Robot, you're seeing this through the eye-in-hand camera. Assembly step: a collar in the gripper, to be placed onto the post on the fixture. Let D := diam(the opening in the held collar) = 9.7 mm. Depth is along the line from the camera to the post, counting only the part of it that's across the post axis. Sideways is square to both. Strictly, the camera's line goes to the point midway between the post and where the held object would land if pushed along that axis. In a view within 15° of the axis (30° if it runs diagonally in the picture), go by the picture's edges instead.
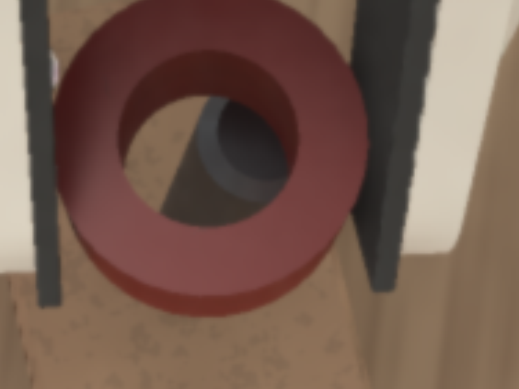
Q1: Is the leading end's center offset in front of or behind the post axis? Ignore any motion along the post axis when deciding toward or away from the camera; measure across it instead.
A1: In front

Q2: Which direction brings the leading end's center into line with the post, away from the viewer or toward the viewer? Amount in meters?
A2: Away, 0.0051 m
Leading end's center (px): (206, 175)
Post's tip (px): (265, 132)
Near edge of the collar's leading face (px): (136, 300)
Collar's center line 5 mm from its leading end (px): (207, 155)
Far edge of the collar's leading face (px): (275, 53)
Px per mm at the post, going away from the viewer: 15.8
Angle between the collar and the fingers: 40°
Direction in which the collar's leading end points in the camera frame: [0.01, 0.12, 0.99]
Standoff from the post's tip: 0.0033 m
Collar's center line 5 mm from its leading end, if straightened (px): (216, 156)
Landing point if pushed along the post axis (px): (200, 187)
